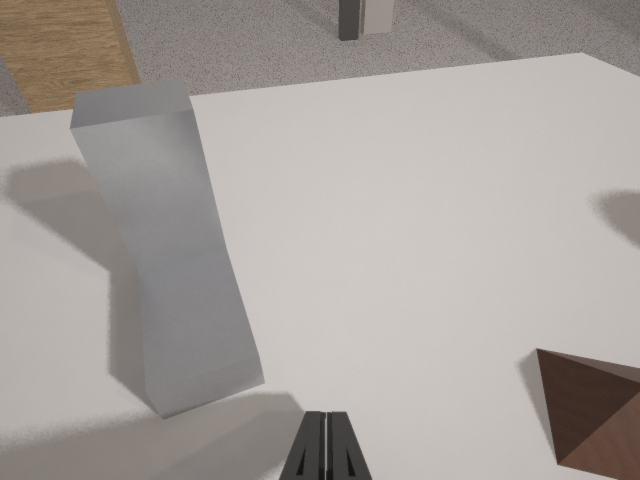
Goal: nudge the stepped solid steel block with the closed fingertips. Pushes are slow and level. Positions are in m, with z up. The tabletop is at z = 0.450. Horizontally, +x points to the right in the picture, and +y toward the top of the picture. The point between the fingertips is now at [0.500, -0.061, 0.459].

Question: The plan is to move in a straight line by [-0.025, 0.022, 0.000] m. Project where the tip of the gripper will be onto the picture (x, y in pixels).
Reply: [246, 356]

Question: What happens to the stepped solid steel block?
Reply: It slides along with almost no turn.

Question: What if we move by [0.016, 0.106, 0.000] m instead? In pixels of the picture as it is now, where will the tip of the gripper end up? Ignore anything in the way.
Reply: [355, 198]

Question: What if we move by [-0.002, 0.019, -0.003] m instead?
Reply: [319, 371]
